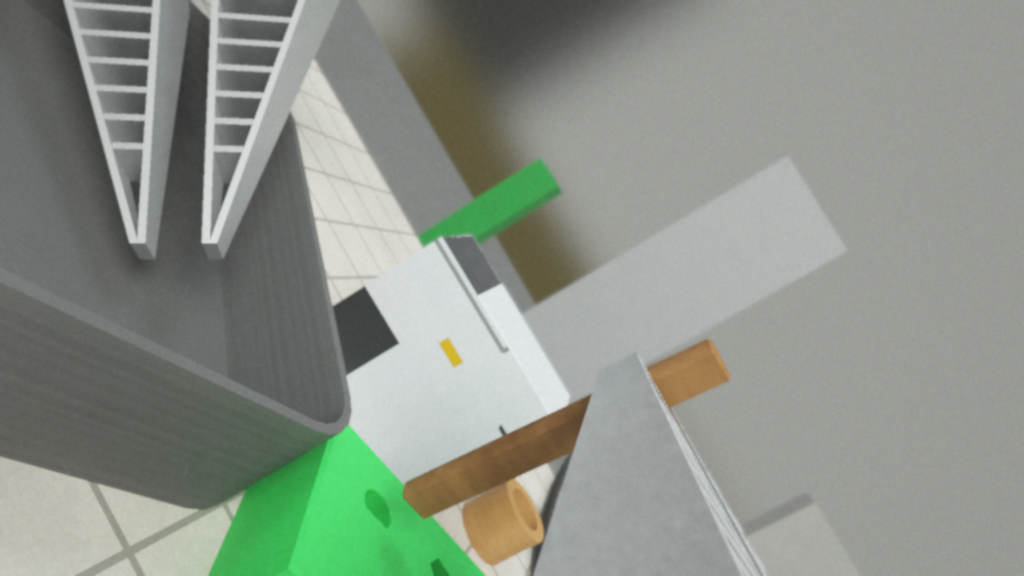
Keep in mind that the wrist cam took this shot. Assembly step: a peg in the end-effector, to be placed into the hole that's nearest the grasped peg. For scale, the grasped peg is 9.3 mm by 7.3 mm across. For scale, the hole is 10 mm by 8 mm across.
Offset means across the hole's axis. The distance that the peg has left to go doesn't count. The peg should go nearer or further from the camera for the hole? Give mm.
Further, 4.5 mm.
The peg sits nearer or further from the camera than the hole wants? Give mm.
Nearer, 4.5 mm.
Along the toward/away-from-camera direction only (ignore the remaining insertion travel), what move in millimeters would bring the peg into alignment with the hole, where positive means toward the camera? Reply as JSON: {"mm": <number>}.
{"mm": -4.5}
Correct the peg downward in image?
No
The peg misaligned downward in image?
Yes
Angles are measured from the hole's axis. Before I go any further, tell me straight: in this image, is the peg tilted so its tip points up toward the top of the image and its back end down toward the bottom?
Yes
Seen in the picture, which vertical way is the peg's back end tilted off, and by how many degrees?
Down, 4°
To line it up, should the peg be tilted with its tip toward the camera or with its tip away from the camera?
Tilt it 4° with its tip toward the camera.
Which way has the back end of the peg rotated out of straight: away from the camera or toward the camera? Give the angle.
Toward the camera, 4°
